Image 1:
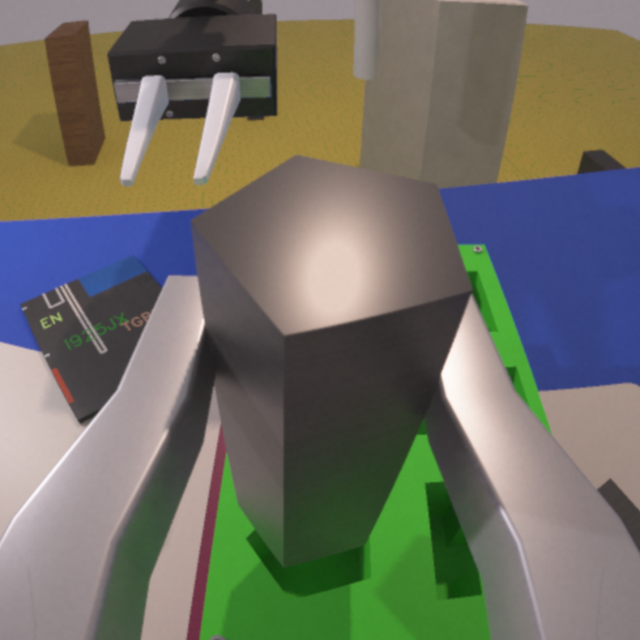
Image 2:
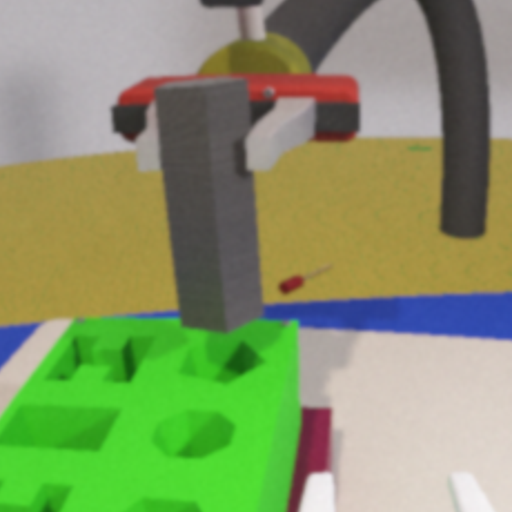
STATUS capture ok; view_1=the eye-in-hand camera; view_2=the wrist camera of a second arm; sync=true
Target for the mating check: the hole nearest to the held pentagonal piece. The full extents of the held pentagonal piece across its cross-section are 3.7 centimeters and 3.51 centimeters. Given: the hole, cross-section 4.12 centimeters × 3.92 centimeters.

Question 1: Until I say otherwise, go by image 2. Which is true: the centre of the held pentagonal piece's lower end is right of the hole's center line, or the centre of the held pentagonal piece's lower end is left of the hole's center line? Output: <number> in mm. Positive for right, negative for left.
1.7

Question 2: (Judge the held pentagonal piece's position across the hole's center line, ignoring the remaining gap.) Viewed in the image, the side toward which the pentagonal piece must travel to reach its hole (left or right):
Left

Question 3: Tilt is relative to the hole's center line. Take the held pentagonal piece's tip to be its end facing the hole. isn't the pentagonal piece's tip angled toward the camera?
yes

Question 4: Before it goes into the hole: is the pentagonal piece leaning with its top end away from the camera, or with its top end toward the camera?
away

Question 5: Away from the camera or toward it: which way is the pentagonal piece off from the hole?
toward

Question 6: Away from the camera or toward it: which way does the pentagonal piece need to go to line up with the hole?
away
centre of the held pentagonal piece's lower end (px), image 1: (307, 508)
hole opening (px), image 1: (314, 542)
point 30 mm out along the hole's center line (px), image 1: (315, 509)
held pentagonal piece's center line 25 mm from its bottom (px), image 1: (311, 475)
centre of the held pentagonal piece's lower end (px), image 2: (220, 316)
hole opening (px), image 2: (220, 360)
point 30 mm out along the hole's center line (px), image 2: (215, 301)
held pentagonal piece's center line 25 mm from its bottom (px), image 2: (215, 263)
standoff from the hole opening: 24.3 mm
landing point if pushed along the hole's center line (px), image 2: (224, 363)
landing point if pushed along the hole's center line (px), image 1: (307, 534)
